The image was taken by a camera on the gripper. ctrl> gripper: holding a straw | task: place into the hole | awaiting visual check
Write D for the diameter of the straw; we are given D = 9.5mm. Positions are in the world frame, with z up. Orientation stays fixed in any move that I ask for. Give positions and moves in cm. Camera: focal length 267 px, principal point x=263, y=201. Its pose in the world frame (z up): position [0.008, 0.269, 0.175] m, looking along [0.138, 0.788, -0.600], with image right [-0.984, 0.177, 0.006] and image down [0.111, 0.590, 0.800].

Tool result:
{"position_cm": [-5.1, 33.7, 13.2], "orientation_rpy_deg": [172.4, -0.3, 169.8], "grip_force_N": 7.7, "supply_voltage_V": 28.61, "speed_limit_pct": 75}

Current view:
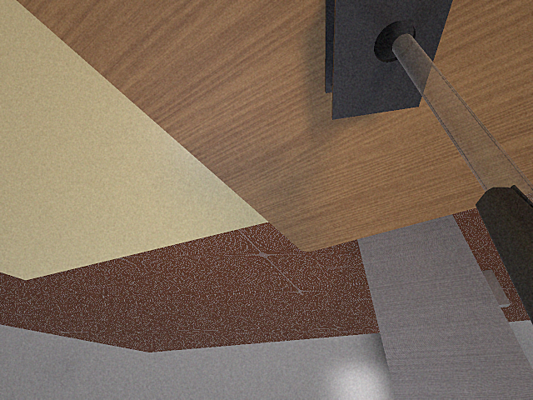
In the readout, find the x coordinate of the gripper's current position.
-5.1
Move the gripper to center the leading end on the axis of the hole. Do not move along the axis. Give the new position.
[-4.8, 33.7, 13.2]
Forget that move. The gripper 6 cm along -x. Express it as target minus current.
[-6.0, 0.0, 0.0]
